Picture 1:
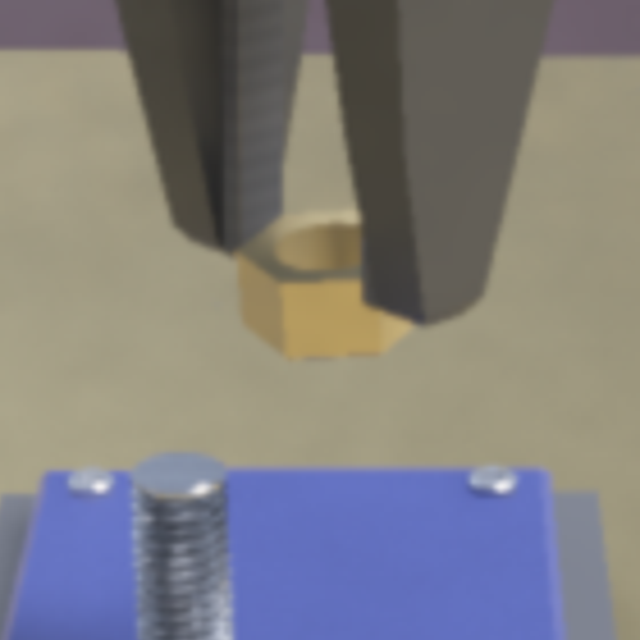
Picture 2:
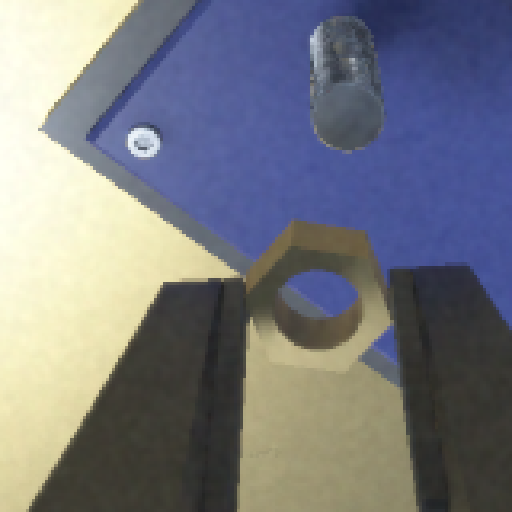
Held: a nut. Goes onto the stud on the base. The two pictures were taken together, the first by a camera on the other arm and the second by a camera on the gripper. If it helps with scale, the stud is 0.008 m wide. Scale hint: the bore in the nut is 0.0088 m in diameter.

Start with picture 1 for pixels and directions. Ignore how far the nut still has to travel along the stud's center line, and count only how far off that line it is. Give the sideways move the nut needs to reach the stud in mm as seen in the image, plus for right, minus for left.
-13 mm

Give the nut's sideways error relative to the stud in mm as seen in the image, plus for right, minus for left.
+13 mm

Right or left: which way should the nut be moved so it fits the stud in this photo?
left

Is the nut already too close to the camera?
No

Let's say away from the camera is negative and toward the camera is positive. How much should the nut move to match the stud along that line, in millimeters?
+6 mm

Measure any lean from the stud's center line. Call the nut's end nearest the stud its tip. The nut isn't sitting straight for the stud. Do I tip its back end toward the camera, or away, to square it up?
Away
